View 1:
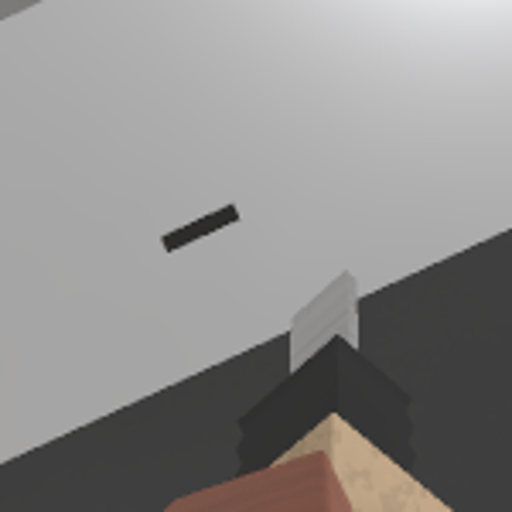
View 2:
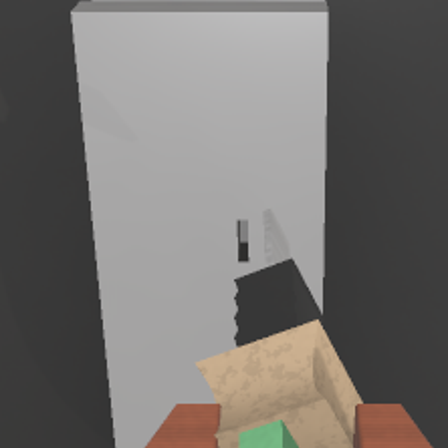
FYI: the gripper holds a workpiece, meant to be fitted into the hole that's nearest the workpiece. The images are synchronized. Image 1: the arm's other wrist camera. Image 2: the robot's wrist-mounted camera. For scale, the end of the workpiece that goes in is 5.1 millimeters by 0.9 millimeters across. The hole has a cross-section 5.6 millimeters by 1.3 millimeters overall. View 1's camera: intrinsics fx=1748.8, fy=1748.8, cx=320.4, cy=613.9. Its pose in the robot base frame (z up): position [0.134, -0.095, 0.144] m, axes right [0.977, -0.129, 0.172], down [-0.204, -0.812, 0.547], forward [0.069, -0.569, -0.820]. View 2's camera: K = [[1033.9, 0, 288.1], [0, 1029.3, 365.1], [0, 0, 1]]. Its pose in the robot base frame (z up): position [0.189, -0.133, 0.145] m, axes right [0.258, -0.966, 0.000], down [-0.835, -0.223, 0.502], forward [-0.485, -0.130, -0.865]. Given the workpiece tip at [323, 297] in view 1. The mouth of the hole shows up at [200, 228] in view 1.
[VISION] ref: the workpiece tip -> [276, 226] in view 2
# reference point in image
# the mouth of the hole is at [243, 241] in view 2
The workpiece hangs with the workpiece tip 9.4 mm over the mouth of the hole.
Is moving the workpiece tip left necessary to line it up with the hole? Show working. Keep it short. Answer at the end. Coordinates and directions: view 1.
Tip at [323, 297], hole at [200, 228]
Gap along the axis ≈ 9.4 mm
Pushed straight in, it lands at [300, 244]
Its miss has a component of 88.2 px right
Scale that way ≈ 14.42 px/mm
Offset = 88.2 / 14.42 = 6.1 mm
So: yes

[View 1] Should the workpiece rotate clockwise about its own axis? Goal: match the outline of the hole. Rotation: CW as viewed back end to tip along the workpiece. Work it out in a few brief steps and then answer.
Across its tip, its midline runs from [296, 322] to [351, 272]
Matched to the hole, that would run from [287, 310] to [360, 284]
So it's rolled about 23° counterclockwise
So: yes

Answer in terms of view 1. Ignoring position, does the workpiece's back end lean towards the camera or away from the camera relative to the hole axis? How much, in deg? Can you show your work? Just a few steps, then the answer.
Tip at [323, 297]
10 mm back along its center line: [324, 380]
If it were straight, that would be at [351, 363]
The difference has a component of 7.7 px away from the camera
At about 14.63 px/mm, that's 7.7 / 14.63 = 0.5 mm
Its back end leans asin(0.5 / 10) = 3° that way, so its tip points towards the camera
So: away, 3°

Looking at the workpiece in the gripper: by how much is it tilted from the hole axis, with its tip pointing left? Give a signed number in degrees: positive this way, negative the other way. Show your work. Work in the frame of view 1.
Tip at [323, 297]
10 mm back along its center line: [324, 380]
If it were straight, that would be at [351, 363]
The difference has a component of 31.8 px left
At about 16.41 px/mm, that's 31.8 / 16.41 = 1.9 mm
Its back end leans asin(1.9 / 10) = 11° that way, so its tip points right
So: -11

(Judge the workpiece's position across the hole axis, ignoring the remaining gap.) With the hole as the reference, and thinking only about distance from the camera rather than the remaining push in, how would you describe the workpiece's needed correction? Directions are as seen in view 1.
Closer to the camera

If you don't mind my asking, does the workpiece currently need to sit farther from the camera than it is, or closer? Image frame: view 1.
closer

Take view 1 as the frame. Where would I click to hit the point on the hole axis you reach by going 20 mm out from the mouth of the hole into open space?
[238, 351]

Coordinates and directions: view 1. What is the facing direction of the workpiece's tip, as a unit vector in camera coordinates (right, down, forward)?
[0.00, -0.64, 0.77]

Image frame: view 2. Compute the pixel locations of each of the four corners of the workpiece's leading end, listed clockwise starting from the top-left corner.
[263, 210], [270, 207], [289, 242], [281, 245]

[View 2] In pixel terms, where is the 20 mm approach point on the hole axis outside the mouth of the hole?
[235, 316]

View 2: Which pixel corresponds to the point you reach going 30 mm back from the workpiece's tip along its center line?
[286, 414]

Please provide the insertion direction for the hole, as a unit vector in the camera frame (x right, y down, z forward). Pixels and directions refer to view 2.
[0.00, -0.50, 0.86]

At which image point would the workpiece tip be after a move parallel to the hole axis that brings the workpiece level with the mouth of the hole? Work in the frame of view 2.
[277, 196]

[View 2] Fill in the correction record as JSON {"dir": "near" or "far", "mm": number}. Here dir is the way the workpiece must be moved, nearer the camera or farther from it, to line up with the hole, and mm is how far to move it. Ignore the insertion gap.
{"dir": "far", "mm": 6.1}

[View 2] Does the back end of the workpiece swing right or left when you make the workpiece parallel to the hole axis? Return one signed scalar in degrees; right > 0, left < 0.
-3

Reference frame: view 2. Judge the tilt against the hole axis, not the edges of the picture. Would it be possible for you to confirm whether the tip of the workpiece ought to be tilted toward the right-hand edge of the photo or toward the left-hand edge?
It ought to be tilted toward the right-hand edge.
